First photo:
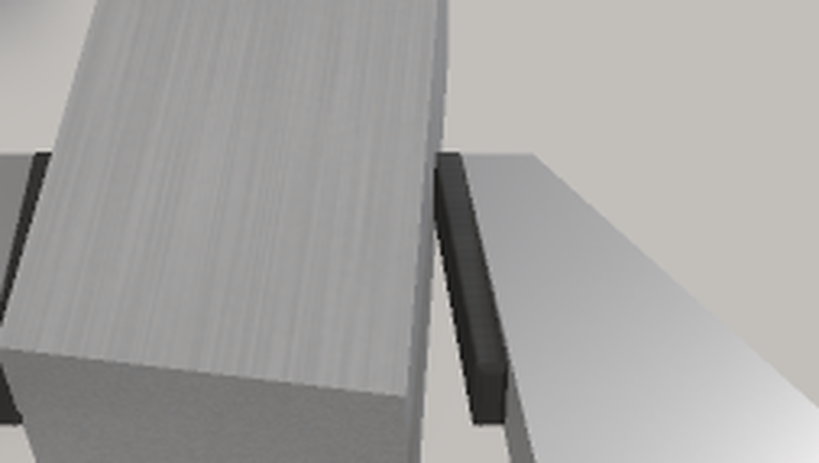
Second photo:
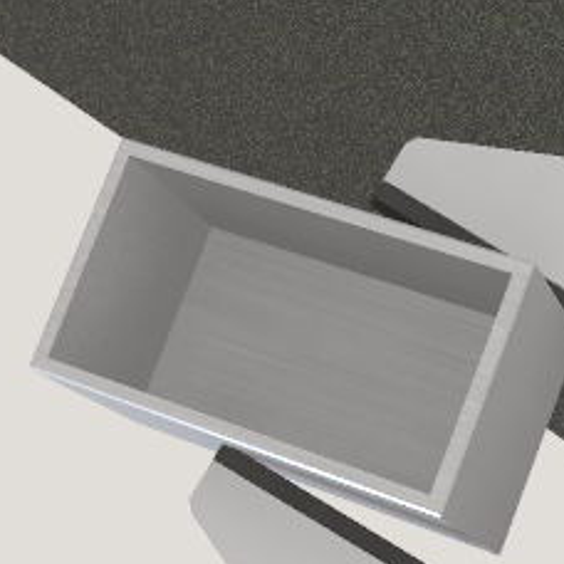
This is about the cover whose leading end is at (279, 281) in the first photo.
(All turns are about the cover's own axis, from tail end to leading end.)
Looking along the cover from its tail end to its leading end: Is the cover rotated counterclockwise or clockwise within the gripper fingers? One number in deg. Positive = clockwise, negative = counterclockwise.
9

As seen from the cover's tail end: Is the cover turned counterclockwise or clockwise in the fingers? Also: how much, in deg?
9 deg clockwise

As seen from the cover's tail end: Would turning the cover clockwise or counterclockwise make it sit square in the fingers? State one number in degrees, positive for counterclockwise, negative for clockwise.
9

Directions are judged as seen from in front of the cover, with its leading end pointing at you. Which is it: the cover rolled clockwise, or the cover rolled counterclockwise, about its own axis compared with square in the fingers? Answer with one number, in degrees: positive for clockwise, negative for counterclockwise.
-9
